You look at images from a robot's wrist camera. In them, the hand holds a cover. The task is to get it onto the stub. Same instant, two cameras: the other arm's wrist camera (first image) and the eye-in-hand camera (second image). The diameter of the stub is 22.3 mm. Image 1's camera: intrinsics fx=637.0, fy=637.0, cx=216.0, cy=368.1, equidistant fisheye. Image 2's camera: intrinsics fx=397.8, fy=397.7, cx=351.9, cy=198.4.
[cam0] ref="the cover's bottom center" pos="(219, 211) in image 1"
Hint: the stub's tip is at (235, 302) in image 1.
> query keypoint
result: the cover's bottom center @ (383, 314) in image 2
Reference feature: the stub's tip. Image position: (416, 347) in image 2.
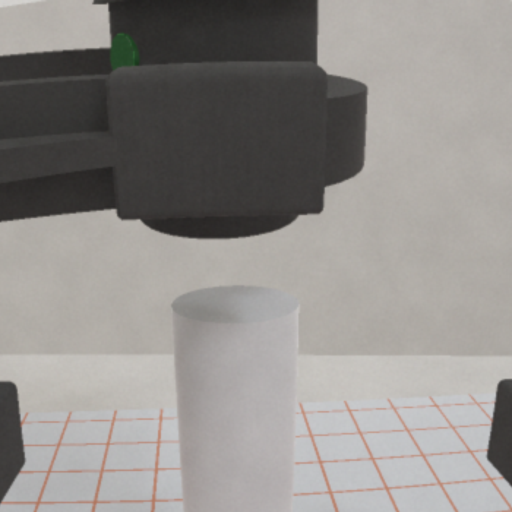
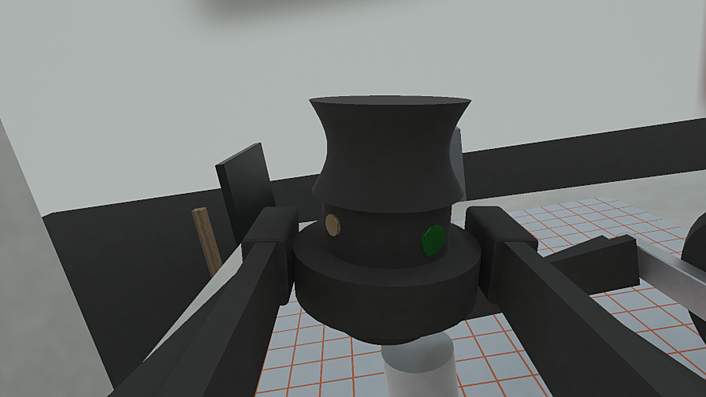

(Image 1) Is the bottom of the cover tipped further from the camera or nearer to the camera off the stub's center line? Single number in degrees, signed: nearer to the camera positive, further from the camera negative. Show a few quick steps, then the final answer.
If it were straight, the cover would be seen about 81° from end-on
It's seen about 72° from end-on
Its top leans 81 - 72 = 9° nearer to the camera, so its bottom points further from the camera
Answer: -9
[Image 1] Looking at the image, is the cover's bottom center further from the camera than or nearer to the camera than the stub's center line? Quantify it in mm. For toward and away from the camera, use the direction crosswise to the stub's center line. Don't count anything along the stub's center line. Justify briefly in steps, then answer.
Image 1: bottom at (219, 211), stub at (235, 302)
Image 2: bottom at (383, 314), stub at (416, 347)
Let g be the gap along the axis, d the offset away from image 1's camera, and s the offset to the right in image 1
s ≈ -2.4 mm
In image 1 it looks 16.6 mm out along the axis: 0.96 g + 0.3 d = 16.6
In image 2 it looks -8.3 mm across the axis (right is positive): -1.0 d - 0.05 s = -8.3
Solving: g = 14.7 mm, d = 8.4 mm
Answer: further, 8.4 mm
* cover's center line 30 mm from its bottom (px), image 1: (214, 45)
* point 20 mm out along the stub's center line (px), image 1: (232, 188)
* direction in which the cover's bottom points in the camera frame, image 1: [0.03, 0.84, 0.54]
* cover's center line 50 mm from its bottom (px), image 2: (387, 144)
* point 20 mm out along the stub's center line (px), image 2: (408, 290)
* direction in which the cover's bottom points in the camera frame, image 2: [0.00, 0.96, 0.30]
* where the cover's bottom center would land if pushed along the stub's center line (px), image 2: (390, 355)
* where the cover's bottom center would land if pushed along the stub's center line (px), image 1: (221, 289)
